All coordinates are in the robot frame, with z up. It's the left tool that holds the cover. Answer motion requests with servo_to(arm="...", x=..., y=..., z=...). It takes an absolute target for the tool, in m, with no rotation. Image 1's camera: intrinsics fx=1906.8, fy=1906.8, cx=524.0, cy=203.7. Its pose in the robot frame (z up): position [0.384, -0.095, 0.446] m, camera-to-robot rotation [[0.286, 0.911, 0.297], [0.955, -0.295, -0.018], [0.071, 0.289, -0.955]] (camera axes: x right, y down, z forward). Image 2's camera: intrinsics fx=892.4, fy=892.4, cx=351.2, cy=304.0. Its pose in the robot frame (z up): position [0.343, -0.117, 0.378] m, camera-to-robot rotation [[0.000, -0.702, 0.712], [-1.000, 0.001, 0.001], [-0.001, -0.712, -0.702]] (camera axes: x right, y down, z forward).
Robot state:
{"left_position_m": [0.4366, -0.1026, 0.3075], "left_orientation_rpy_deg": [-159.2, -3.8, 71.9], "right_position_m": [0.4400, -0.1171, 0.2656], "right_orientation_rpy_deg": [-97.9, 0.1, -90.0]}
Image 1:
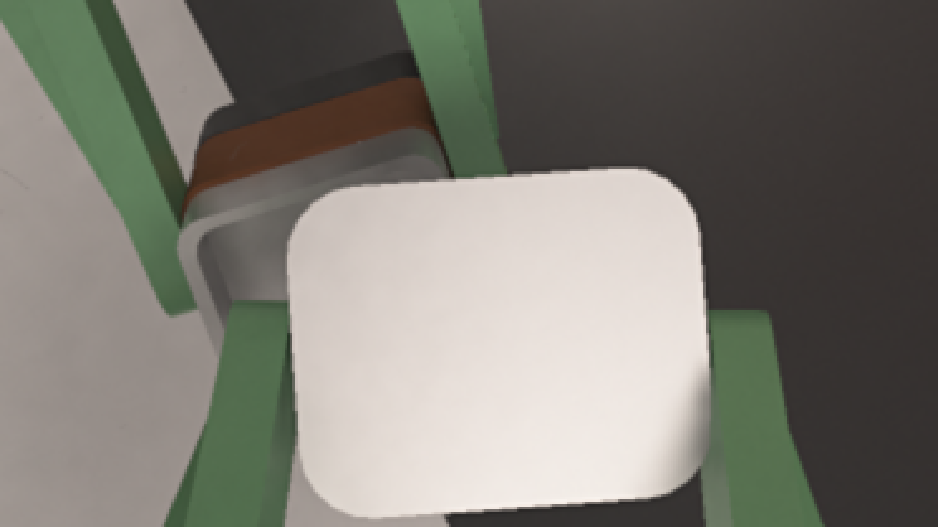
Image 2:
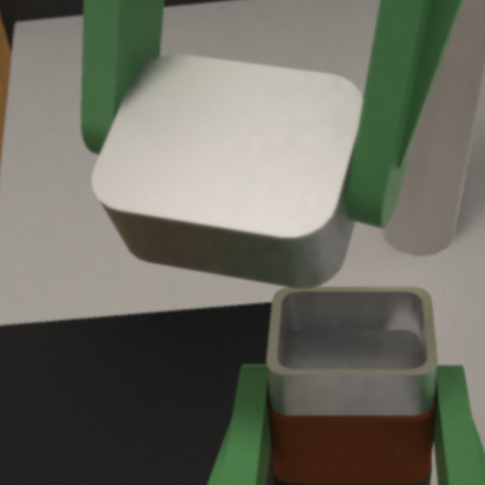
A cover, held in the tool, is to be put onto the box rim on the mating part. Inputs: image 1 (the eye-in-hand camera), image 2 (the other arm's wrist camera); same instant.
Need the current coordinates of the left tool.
[0.4366, -0.1026, 0.3075]

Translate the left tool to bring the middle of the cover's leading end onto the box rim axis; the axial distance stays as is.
servo_to(arm="left", x=0.4370, y=-0.1165, z=0.3075)

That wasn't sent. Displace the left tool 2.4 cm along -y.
servo_to(arm="left", x=0.4366, y=-0.1266, z=0.3075)
